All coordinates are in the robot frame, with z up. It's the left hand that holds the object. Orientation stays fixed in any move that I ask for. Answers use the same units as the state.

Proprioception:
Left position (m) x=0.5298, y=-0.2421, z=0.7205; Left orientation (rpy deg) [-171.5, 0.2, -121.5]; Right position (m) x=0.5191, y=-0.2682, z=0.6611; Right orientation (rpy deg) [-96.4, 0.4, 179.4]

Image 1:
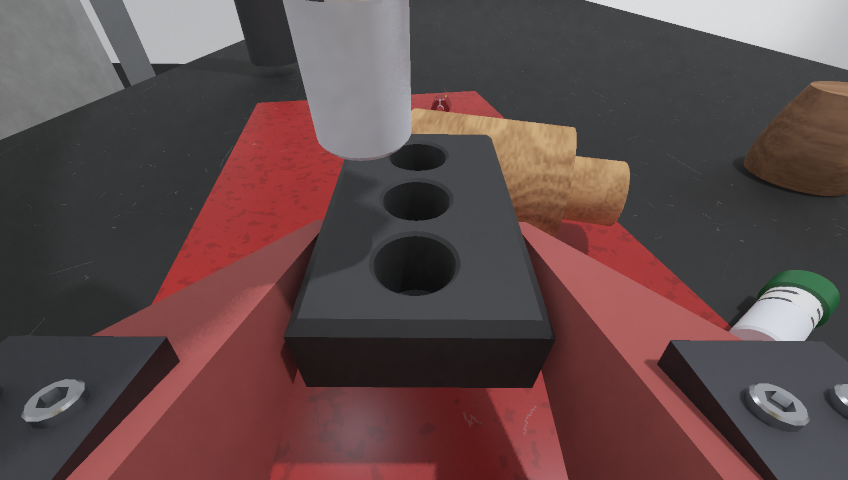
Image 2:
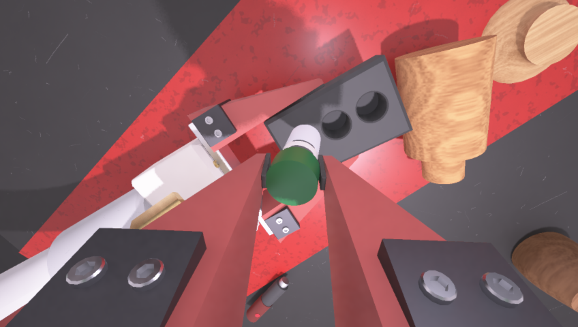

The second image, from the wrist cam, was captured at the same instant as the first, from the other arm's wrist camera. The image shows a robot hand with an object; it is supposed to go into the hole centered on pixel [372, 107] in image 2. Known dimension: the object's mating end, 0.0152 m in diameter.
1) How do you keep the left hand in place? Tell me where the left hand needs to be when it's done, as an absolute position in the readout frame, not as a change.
x=0.5298, y=-0.2421, z=0.7205

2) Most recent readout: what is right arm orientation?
[-96.4, 0.4, 179.4]
